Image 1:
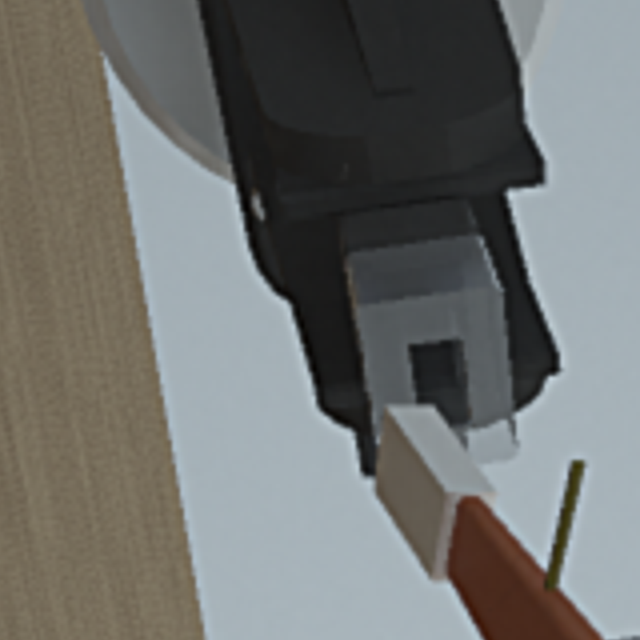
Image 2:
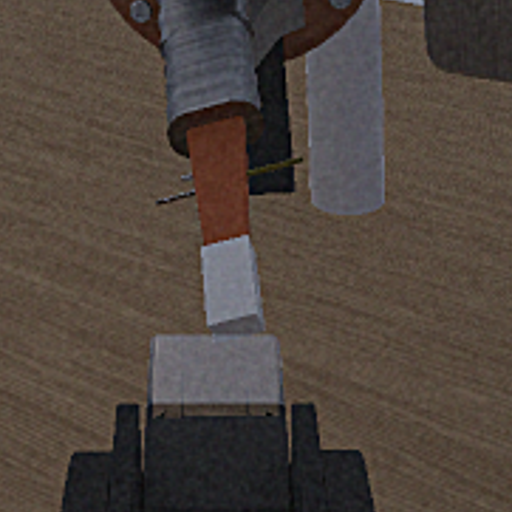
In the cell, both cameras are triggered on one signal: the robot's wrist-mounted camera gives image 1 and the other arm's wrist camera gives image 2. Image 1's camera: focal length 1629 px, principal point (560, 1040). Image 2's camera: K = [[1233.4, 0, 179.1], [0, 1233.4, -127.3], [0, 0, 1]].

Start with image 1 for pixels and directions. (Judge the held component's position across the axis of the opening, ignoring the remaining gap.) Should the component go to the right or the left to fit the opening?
It should go to the right.
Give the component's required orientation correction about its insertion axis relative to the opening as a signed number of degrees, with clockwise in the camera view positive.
-16.5°
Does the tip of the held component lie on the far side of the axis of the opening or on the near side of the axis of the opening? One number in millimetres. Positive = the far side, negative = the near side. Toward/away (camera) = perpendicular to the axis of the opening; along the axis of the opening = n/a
-2.8
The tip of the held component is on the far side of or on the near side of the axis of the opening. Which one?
Near side
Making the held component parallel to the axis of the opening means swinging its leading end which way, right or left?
Right
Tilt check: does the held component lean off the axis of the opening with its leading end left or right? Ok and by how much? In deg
12.1 deg left
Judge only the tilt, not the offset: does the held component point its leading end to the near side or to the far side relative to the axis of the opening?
Near side
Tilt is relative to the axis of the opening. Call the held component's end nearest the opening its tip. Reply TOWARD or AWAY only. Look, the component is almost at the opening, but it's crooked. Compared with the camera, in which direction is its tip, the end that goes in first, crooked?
TOWARD
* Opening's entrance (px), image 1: (440, 386)
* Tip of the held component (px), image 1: (401, 447)
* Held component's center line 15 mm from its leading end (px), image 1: (483, 565)
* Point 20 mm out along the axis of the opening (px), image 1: (478, 522)
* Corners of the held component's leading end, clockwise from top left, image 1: (383, 403), (432, 404), (418, 490), (372, 489)
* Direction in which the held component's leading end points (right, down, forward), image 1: [-0.38, -0.69, 0.61]
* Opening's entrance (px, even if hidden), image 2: (215, 379)
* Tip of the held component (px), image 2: (236, 328)
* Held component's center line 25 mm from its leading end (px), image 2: (220, 173)
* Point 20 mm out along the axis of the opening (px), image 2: (213, 263)
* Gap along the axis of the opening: 13.3 mm
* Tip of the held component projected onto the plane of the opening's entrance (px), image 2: (239, 411)
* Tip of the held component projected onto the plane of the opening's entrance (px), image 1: (381, 361)
